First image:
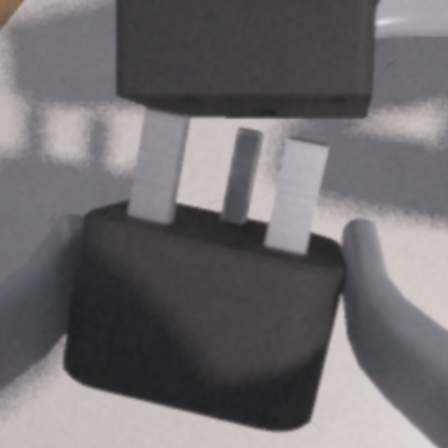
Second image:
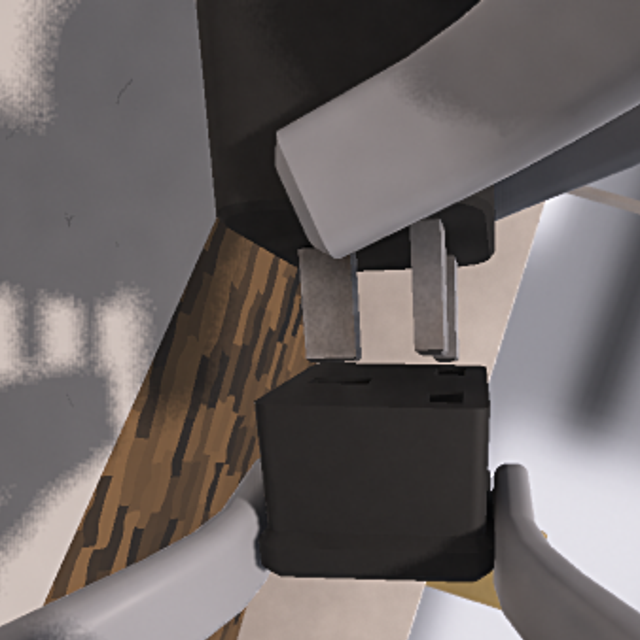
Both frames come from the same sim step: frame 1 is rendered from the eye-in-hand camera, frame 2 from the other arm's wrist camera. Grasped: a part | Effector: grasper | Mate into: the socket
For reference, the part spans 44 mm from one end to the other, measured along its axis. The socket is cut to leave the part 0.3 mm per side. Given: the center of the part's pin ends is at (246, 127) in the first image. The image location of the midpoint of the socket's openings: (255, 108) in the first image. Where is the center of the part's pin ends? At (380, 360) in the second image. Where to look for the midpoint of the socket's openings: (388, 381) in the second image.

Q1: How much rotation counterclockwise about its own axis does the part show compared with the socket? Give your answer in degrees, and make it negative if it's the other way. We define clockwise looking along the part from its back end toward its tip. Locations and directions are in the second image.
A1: -3
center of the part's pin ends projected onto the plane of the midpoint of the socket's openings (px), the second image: (381, 379)
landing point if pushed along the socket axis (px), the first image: (246, 109)
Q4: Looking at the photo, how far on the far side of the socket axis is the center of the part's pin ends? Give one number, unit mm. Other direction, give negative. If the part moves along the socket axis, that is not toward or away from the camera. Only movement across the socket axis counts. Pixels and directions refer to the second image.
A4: +1.8
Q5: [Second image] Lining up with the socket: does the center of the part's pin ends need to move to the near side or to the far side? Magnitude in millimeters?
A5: 1.8 mm to the near side
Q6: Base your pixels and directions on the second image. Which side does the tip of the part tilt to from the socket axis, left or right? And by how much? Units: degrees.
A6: 1° right
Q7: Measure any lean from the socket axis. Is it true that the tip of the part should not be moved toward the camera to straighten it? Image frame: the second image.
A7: Yes
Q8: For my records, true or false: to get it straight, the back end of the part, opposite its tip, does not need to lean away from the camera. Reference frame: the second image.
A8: True
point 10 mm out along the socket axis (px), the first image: (253, 169)
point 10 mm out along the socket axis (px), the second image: (386, 315)
